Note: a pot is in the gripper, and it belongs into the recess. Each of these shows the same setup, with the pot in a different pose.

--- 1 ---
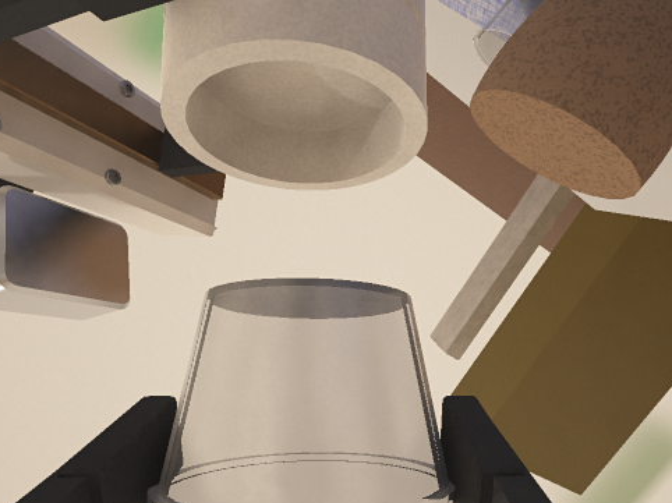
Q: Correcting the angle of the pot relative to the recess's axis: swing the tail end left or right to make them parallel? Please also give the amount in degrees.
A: 0°
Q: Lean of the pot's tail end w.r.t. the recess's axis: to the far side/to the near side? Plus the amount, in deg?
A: 0°
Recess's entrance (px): (299, 136)
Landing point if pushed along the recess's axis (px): (312, 129)
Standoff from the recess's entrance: 35.2 mm

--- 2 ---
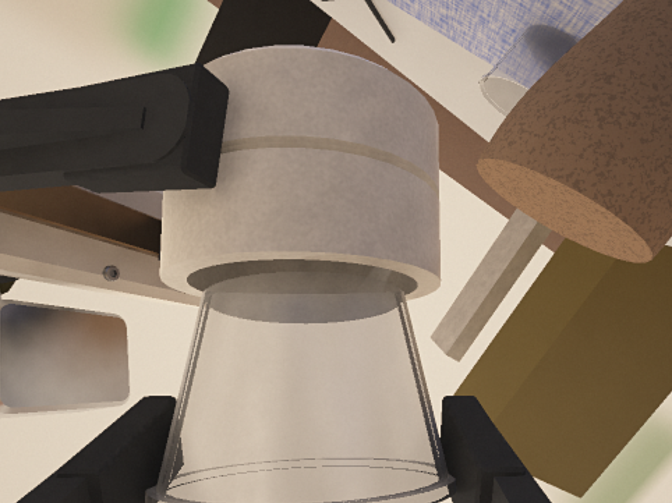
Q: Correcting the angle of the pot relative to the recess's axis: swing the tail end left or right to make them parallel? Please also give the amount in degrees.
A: 1° left
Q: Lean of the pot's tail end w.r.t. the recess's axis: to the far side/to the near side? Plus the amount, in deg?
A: 4° to the near side
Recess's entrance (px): (305, 288)
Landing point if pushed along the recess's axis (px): (306, 288)
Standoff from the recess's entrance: 2.7 mm

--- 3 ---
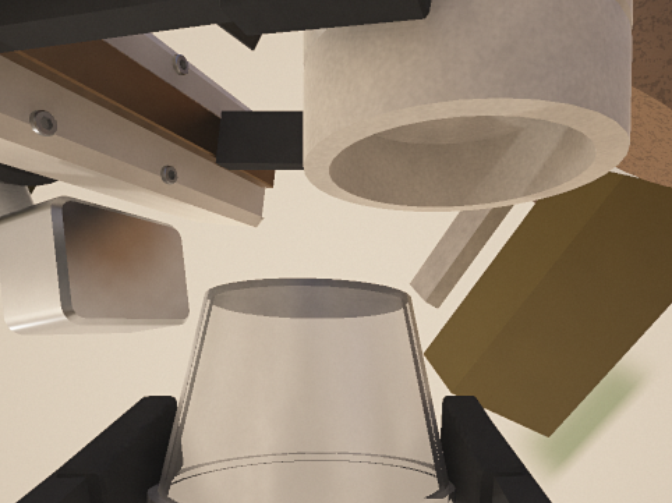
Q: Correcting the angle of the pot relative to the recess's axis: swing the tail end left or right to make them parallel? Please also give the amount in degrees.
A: 1° left
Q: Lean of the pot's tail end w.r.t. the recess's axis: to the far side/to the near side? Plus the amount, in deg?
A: 7° to the near side
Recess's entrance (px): (454, 174)
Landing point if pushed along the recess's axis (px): (310, 186)
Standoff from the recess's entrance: 22.1 mm

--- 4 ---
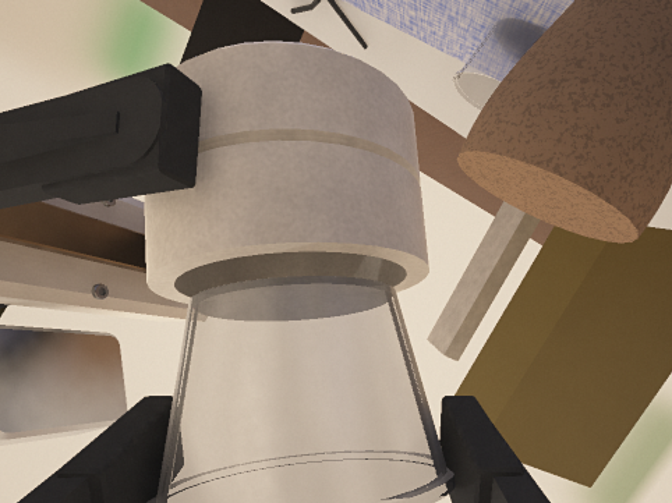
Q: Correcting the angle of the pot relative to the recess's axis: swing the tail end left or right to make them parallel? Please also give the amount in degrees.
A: 0°
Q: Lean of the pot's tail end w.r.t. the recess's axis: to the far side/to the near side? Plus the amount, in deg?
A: 0°
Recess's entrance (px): (295, 285)
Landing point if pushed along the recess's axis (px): (294, 284)
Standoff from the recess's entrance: 3.3 mm

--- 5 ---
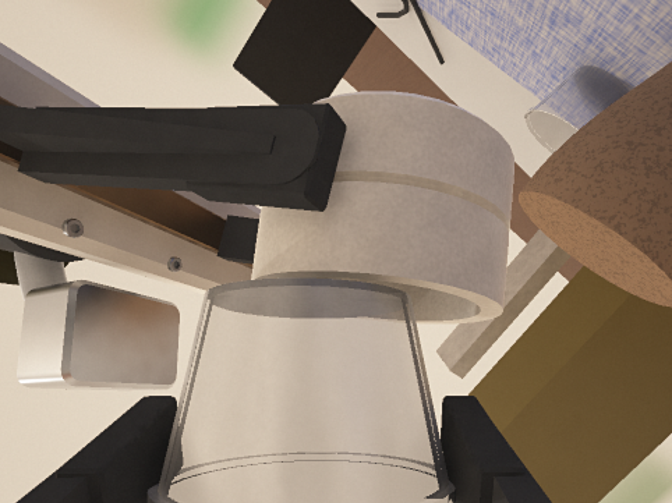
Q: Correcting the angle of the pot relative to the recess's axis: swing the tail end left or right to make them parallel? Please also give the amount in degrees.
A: 6° left
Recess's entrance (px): (375, 303)
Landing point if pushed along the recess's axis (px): (312, 288)
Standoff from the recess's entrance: 2.5 mm
